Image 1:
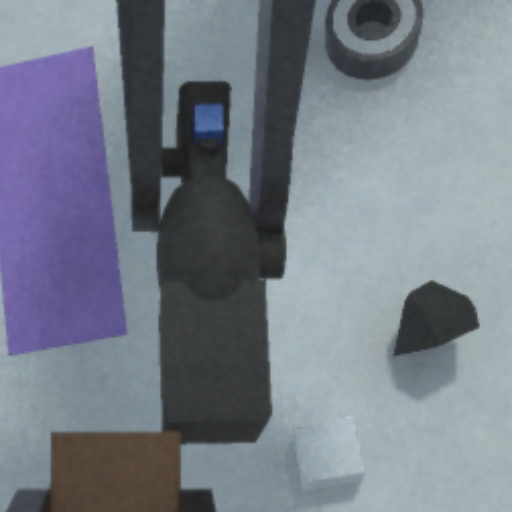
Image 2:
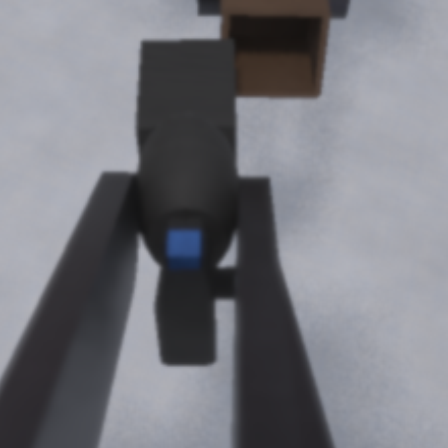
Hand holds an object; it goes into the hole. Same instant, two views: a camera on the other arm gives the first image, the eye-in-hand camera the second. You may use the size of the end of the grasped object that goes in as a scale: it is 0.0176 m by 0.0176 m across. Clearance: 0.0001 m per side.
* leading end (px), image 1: (214, 433)
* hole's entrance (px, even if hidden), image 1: (118, 438)
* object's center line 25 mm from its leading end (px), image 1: (209, 296)
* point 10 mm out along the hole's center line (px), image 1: (118, 380)
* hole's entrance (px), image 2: (273, 55)
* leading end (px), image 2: (188, 72)
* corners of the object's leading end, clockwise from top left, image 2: (143, 39), (230, 38), (230, 102), (149, 104)
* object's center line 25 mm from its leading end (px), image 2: (187, 165)
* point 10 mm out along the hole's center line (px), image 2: (275, 84)
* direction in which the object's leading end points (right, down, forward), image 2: [-0.02, -0.76, 0.65]
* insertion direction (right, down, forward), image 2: [0.01, -0.68, 0.73]
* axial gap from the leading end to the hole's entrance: 1.4 mm
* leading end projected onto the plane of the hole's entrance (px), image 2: (188, 68)
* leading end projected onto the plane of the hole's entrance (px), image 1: (214, 441)
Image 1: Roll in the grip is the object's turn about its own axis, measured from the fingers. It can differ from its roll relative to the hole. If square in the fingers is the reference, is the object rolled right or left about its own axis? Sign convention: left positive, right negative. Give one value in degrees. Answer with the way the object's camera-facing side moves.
-1
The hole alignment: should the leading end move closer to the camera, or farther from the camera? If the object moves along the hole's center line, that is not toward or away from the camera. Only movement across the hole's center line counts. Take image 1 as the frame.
closer
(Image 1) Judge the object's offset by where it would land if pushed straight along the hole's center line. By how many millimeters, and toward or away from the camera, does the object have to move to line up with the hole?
3.6 mm toward the camera.
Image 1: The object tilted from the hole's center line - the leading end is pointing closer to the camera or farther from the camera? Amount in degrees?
7 deg closer
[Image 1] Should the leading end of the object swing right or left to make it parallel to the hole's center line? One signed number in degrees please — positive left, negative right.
2
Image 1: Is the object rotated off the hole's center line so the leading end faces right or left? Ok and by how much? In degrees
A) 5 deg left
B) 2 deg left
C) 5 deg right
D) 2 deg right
D
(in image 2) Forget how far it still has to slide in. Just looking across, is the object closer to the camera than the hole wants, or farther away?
farther away
